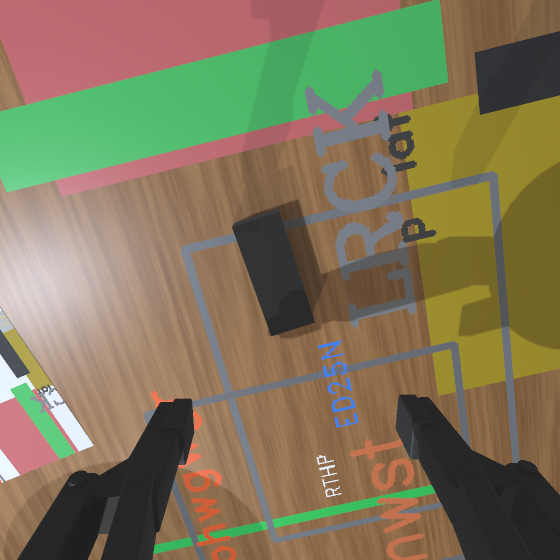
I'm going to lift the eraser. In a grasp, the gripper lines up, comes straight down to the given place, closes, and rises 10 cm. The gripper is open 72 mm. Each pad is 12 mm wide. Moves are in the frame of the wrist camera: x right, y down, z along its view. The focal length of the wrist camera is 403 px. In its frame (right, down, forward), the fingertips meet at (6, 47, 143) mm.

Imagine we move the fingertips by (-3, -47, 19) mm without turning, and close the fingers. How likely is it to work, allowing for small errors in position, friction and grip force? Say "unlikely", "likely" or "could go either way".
unlikely

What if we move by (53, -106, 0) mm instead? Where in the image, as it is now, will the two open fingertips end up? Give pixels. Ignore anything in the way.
(344, 114) and (545, 116)

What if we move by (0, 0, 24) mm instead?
(206, 396) and (379, 393)

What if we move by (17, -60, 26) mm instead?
(247, 250) and (418, 249)

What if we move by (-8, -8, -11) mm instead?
(160, 401) and (381, 397)
